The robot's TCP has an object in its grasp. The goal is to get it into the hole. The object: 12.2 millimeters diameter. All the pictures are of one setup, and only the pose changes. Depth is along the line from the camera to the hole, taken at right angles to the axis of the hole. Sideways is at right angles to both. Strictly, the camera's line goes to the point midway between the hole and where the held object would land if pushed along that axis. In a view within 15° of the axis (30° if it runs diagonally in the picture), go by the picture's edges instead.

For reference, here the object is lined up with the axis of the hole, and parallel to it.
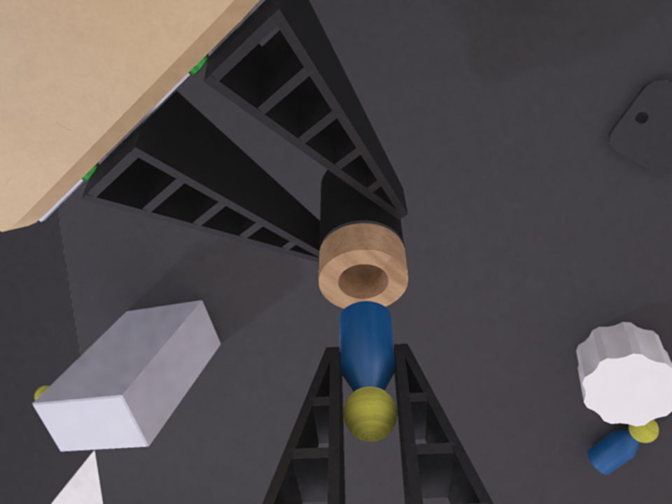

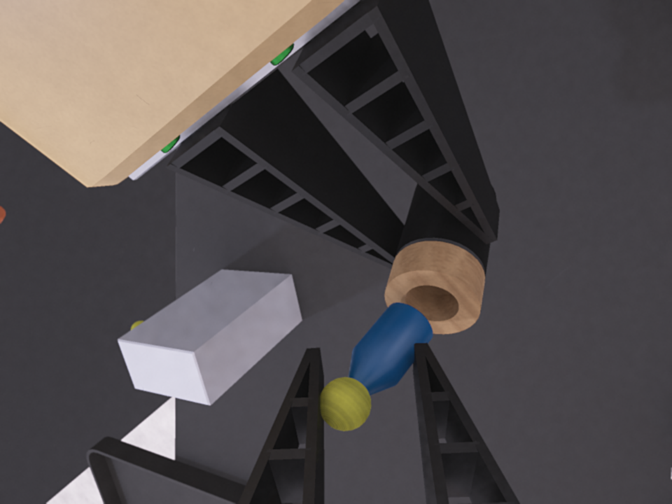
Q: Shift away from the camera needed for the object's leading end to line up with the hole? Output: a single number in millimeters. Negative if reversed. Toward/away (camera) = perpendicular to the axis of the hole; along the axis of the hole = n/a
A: -2.5
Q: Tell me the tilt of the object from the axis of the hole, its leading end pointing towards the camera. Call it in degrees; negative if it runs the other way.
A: 4

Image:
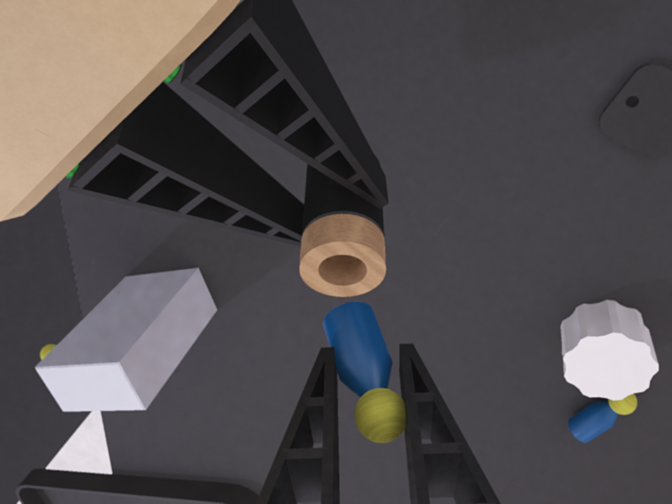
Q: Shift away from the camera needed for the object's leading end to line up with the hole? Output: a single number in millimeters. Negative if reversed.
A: 3.6
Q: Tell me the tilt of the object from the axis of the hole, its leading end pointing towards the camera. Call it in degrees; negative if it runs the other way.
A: -1

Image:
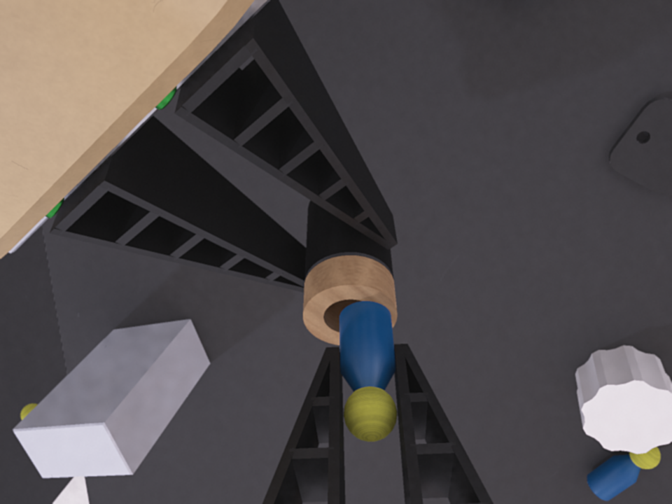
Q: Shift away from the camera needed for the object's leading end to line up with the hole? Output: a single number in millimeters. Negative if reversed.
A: 0.1
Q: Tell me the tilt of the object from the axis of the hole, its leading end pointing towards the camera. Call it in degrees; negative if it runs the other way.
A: 0

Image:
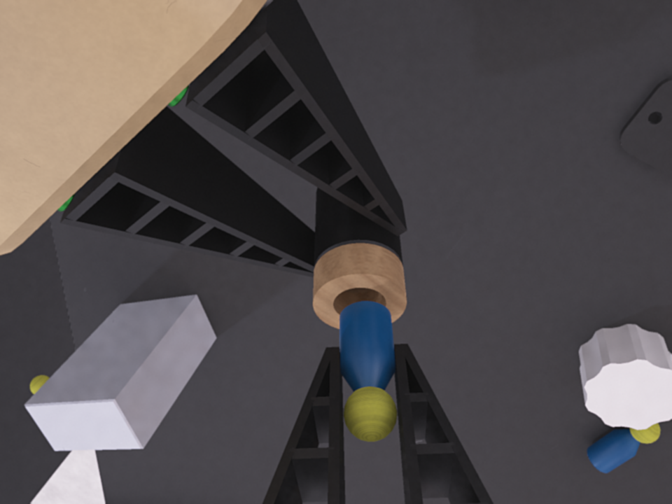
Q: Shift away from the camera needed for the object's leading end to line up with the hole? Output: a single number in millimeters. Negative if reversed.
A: -1.1
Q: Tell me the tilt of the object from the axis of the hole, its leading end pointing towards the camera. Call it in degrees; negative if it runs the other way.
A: -3

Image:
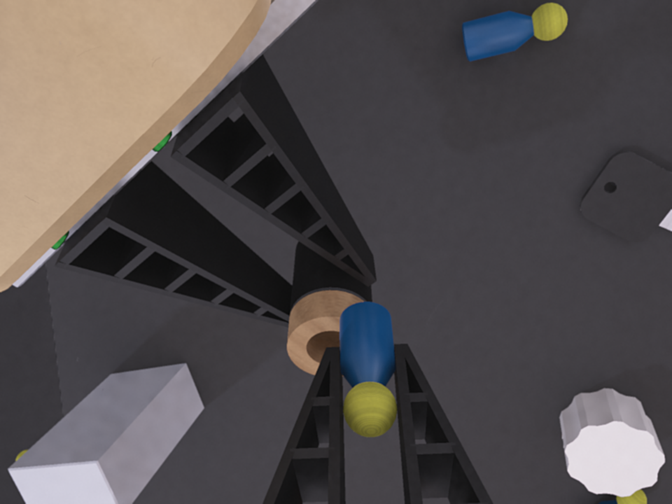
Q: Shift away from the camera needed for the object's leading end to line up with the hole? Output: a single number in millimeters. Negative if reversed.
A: 11.8
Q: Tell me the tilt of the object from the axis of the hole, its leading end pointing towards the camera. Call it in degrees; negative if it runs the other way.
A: 0

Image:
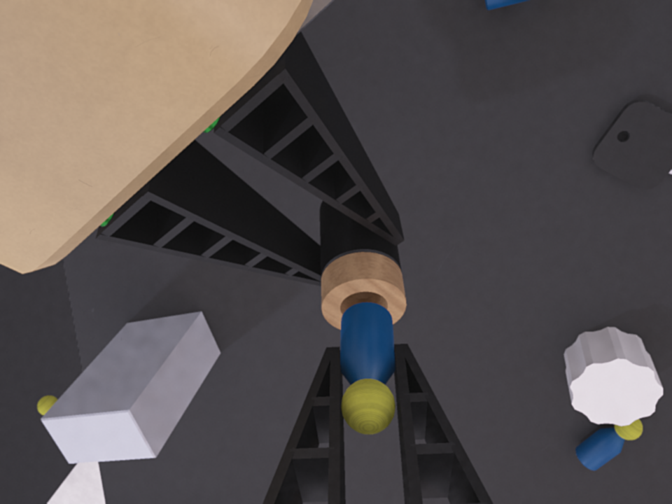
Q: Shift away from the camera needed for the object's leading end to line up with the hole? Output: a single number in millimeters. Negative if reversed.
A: 9.6
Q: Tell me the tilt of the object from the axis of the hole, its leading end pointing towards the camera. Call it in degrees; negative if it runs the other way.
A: -10

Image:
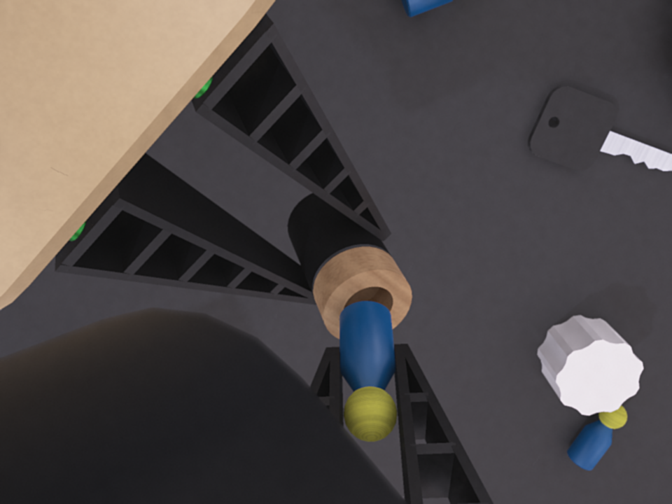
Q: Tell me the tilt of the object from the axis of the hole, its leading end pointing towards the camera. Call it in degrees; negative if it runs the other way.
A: 2
